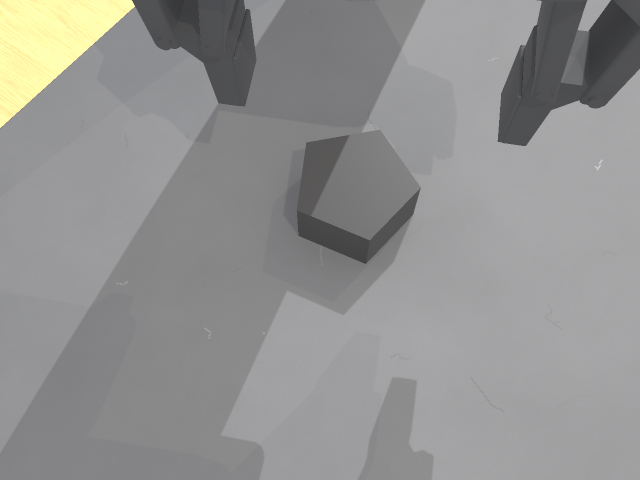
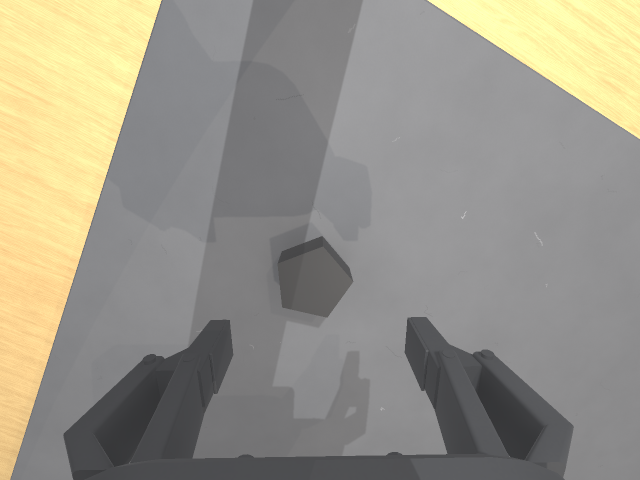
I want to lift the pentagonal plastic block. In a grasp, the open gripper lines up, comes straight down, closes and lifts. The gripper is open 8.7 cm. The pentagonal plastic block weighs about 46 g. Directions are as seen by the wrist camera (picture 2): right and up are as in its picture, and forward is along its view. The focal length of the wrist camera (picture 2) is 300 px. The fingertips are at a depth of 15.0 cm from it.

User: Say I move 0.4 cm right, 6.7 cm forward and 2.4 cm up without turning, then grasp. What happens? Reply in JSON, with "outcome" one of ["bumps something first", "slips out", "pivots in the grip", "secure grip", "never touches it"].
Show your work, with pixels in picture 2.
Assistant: Open fingertips: [264, 274] and [384, 273]
Their height above the table: 1.7 cm
Way in: clear.
The fingers overlap it by 1.0 cm from their tips.
Width at the pads: 5.1 cm
Once gripped, the pads press on it head-on.
Weight: about 46 g
Center of mass: [312, 276], 0.4 cm horizontally from the middle of where it's gripped
The pads can hold that.
Answer: {"outcome": "secure grip"}
